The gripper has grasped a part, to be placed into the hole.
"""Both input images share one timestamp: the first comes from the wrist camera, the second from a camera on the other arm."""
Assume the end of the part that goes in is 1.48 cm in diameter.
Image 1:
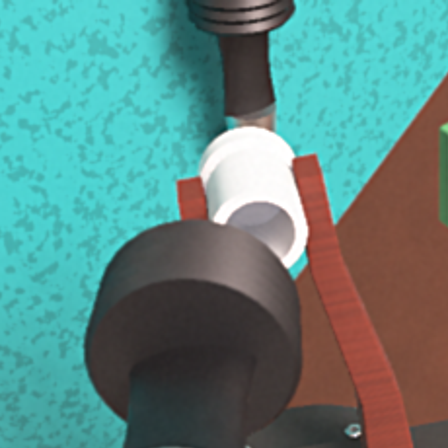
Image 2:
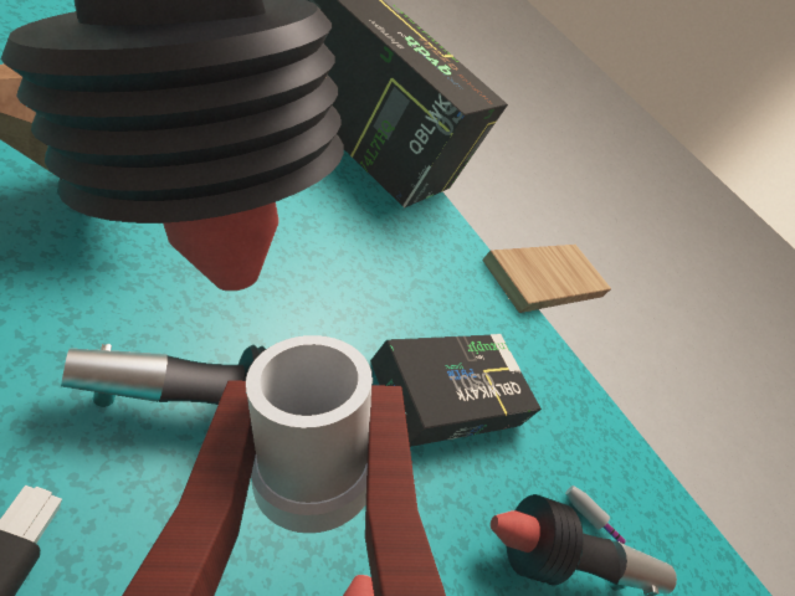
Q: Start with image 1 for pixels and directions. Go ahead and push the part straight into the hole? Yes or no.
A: No. Tilt the part's rear end 6 degrees to the right and 3 degrees away from the viewer, pivoting on its tip. Move the part 11 mm to the right and 4 mm away from the viewer. Then push it straight in.
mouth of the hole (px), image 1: (259, 235)
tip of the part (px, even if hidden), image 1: (206, 261)
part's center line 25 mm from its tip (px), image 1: (197, 335)
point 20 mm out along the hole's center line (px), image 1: (269, 288)
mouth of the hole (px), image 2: (309, 377)
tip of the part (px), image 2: (237, 279)
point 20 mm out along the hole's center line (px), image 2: (305, 273)
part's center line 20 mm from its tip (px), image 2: (204, 145)
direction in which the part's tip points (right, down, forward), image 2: [0.04, 0.81, 0.58]
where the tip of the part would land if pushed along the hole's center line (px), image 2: (247, 352)
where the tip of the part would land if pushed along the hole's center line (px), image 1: (202, 223)
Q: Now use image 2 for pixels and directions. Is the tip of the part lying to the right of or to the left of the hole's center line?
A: left
